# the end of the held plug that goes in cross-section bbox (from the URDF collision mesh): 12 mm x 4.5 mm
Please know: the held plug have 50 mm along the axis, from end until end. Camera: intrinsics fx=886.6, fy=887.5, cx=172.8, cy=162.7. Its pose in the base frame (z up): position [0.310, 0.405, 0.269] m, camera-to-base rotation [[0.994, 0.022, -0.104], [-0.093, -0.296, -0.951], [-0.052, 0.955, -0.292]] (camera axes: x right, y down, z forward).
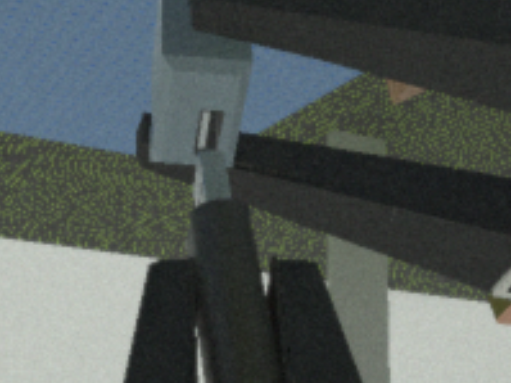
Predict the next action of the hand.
Tilt the held plug's tail end 5 degrees left and 9 degrees closer to the camera, pivoting on its leading end. Turn it 3 degrees clockwise, as seen from its tail end. Shift the held plug 8.7 mm farther from the camera. Then slide it straight in.
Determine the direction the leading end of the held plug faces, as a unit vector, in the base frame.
[-0.18, -0.32, -0.93]
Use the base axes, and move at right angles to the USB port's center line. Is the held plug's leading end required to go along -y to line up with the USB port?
yes
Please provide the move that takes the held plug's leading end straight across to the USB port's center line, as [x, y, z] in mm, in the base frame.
[0.5, -7.7, 4.1]
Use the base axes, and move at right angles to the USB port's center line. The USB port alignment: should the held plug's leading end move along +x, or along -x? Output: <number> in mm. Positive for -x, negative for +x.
-0.5
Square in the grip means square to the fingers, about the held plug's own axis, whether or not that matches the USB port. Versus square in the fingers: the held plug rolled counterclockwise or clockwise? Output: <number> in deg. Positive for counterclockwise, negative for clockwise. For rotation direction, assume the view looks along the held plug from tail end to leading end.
-3
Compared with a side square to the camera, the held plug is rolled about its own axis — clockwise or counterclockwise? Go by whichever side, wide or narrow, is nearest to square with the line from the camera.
clockwise
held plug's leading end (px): (208, 170)
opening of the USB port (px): (208, 133)
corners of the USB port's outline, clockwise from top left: (200, 109), (224, 111), (216, 156), (192, 154)
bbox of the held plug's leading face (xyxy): [193, 149, 223, 190]
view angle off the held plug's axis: 54 degrees
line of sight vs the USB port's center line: 42 degrees
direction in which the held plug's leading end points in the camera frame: [-0.10, -0.80, 0.60]
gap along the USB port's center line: 19.4 mm
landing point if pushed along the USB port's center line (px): (204, 100)
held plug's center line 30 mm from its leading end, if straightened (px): (215, 305)
